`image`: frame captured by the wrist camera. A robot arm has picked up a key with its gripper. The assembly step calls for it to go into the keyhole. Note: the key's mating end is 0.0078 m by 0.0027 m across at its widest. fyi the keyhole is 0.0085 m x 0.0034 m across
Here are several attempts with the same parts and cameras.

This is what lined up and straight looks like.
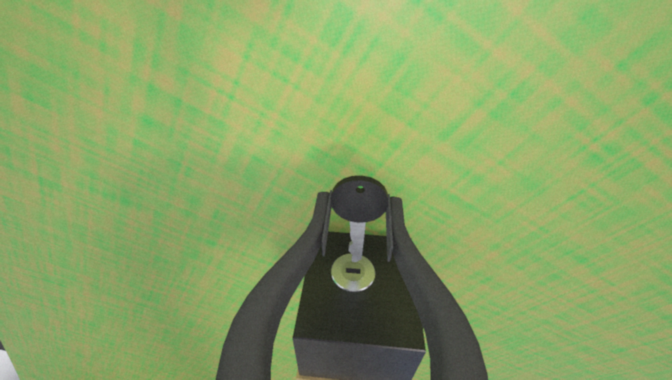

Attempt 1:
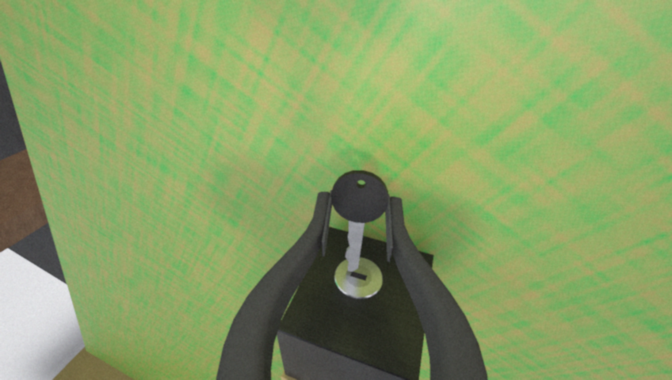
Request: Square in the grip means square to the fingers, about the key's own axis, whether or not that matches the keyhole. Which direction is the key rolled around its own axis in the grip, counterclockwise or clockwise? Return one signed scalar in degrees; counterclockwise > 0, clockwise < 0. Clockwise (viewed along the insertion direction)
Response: -5

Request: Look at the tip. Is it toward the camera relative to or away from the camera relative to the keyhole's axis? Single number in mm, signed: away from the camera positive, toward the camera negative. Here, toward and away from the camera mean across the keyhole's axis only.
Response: 2.2

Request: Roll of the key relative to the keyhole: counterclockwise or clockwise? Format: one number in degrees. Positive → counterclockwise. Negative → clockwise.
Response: 9

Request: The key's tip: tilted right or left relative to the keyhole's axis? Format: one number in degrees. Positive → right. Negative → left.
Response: -1

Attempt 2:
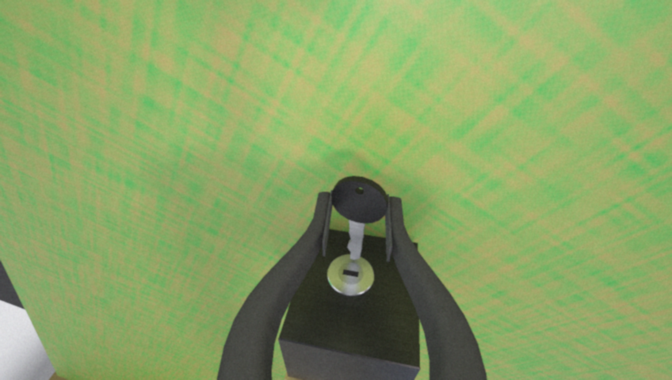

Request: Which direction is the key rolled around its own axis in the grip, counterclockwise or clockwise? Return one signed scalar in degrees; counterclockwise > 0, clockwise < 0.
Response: -12

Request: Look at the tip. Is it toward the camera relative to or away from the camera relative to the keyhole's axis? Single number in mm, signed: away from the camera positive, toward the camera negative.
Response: 9.0

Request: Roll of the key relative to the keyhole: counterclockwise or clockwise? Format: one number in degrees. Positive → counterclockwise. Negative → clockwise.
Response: -7

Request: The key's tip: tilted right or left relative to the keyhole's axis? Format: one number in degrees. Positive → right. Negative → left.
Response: -1

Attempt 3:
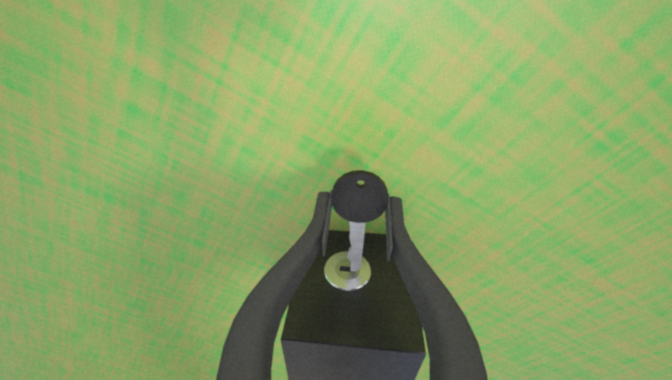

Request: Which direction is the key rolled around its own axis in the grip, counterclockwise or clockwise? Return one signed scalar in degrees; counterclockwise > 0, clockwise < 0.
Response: 0

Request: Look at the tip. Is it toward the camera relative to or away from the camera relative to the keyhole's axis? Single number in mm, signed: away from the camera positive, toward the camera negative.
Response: -1.8

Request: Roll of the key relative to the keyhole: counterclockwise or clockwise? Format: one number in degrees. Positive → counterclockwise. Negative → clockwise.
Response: 0

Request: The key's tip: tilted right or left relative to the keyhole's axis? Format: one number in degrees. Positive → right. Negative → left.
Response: 0
